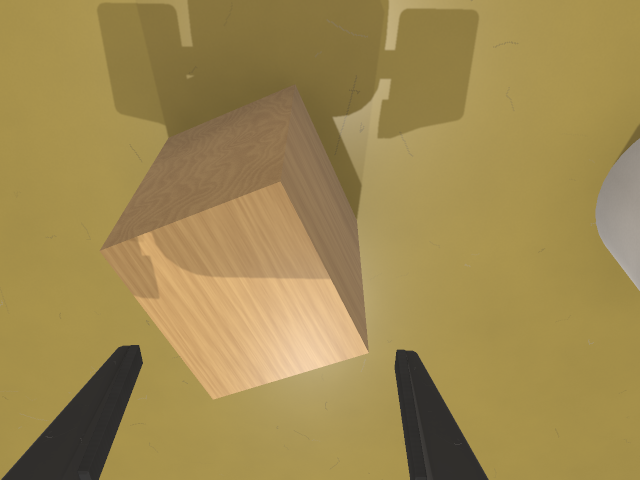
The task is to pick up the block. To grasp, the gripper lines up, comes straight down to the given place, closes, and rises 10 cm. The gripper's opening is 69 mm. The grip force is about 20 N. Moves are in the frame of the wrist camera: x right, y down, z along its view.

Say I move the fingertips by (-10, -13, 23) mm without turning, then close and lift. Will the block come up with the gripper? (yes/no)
yes
